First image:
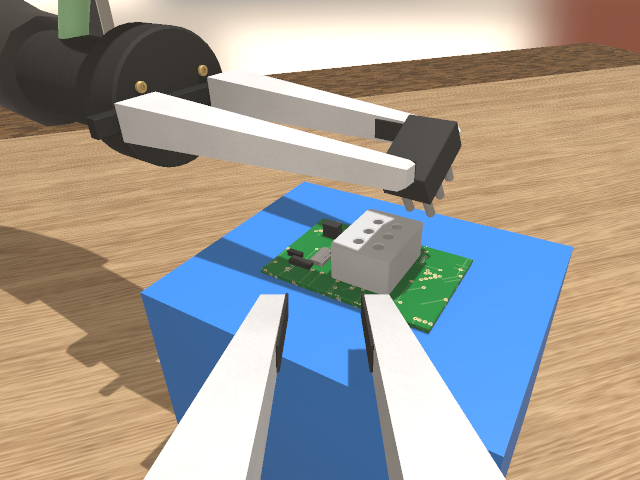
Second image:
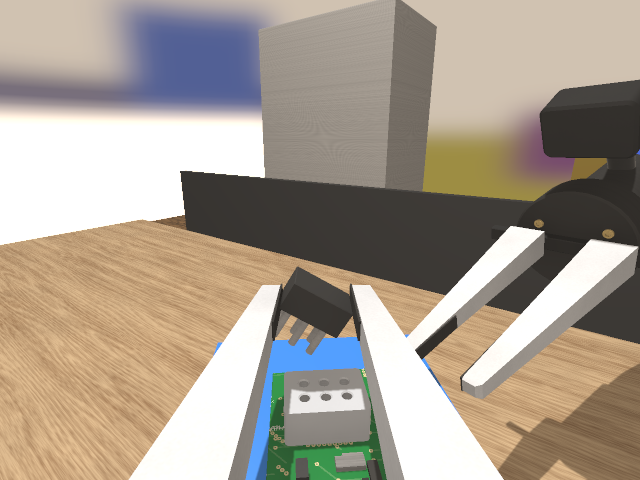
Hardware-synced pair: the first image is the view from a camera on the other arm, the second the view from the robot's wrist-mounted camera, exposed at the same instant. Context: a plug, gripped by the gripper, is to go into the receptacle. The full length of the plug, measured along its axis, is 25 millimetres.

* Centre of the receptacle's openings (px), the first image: (378, 233)
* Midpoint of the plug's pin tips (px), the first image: (429, 193)
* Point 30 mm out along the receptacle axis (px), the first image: (381, 156)
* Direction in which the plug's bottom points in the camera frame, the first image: [0.34, 0.52, 0.78]
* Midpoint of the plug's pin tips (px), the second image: (292, 337)
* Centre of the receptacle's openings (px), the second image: (324, 388)
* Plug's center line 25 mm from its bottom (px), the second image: (323, 289)
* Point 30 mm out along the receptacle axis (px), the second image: (325, 319)
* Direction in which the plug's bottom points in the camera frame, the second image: [-0.51, 0.82, 0.27]
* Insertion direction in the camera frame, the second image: [0.00, 0.96, 0.29]
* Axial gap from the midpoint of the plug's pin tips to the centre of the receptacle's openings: 14.4 mm
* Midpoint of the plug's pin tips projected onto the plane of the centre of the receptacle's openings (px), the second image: (292, 367)
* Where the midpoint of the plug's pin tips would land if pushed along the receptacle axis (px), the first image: (426, 227)
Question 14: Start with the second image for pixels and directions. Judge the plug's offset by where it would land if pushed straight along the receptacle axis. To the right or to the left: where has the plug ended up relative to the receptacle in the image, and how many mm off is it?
To the left, 12.8 mm
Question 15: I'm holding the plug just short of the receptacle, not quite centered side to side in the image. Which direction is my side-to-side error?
Leftward.
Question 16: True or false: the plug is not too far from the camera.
False
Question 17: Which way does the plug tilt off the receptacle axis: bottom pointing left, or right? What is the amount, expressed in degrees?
Left, 30°
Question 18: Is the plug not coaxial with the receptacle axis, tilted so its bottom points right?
No
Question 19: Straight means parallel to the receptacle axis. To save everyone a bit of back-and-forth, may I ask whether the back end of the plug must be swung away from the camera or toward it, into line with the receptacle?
Away
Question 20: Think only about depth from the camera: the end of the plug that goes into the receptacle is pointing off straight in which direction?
Away from the camera
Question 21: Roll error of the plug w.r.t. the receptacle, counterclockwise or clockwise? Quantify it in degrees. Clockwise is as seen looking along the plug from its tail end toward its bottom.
Clockwise, 4°
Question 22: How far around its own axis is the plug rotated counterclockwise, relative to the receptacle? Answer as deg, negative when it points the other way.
-4
